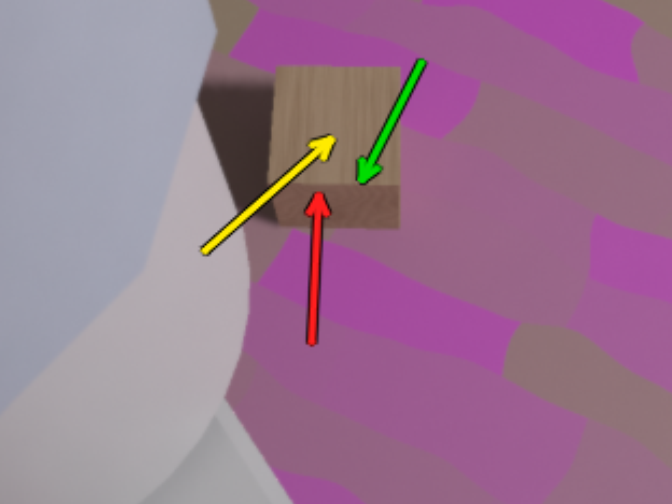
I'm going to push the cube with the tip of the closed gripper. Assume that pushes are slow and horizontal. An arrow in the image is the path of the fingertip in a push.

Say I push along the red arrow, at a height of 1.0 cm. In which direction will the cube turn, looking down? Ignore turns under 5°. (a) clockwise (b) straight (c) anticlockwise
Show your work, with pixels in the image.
The push goes from (311, 342) to (318, 196).
In the image, it goes mostly up.
The center of mass is at (339, 148). Projected to the push's height, it's at (340, 159).
The push's line passes left of the center of mass.
Pushing up, left of the center of mass, turns it clockwise.
Answer: a
